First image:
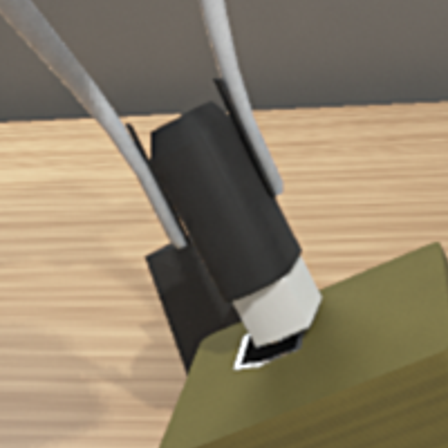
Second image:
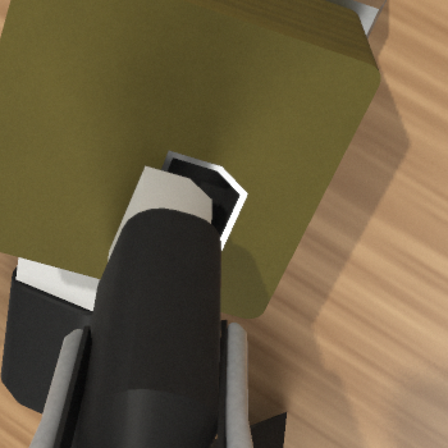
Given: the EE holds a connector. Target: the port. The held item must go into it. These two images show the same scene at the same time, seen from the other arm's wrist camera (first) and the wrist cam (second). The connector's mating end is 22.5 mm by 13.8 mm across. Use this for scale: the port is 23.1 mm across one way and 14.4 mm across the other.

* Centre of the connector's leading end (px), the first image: (289, 323)
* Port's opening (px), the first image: (272, 339)
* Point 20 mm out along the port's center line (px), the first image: (232, 263)
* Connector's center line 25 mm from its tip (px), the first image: (238, 226)
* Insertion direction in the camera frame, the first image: [0.44, 0.86, 0.26]
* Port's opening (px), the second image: (189, 217)
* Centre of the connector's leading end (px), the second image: (162, 218)
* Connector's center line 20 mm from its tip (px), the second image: (154, 304)
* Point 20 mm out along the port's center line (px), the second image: (185, 290)
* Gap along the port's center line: 1 mm
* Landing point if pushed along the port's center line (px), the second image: (163, 213)
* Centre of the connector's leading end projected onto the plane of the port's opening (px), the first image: (292, 329)
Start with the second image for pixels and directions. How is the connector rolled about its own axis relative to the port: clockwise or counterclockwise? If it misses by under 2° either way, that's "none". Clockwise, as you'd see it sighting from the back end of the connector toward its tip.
none
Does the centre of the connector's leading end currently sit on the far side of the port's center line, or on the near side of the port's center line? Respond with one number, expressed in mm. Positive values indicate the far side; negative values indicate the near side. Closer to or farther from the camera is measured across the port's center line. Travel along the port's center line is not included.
0
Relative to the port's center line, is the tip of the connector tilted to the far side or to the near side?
Near side
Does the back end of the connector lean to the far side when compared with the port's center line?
Yes
